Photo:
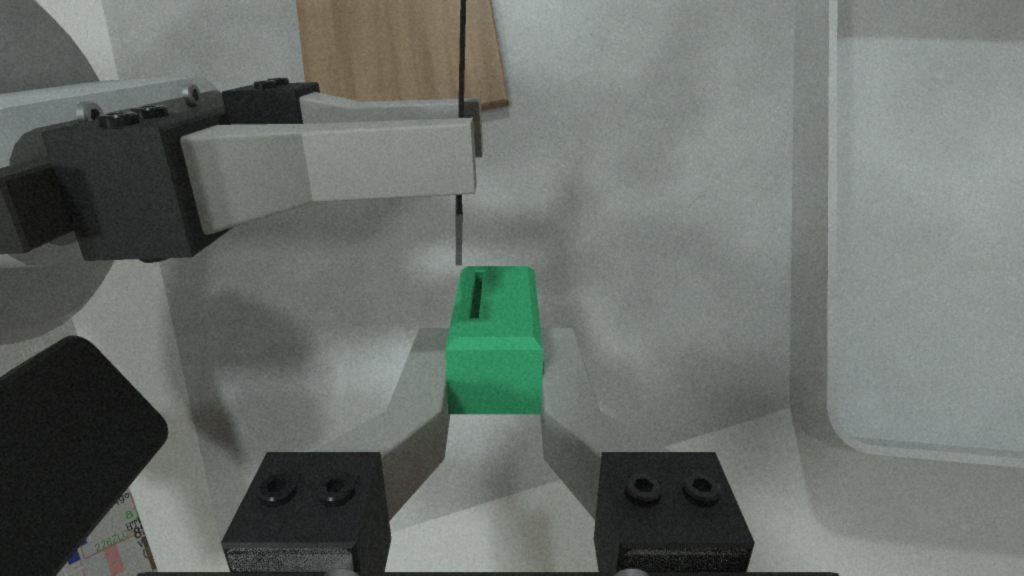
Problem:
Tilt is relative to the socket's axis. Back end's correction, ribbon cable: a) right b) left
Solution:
b

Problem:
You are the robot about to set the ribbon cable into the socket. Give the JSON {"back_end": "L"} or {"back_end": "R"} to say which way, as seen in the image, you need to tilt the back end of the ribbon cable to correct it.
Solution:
{"back_end": "L"}

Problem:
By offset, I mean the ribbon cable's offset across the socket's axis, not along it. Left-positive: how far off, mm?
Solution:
3.8 mm

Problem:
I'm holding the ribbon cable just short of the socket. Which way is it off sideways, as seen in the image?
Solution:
Left.

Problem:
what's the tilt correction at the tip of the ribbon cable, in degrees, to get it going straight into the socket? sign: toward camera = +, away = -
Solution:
-2°
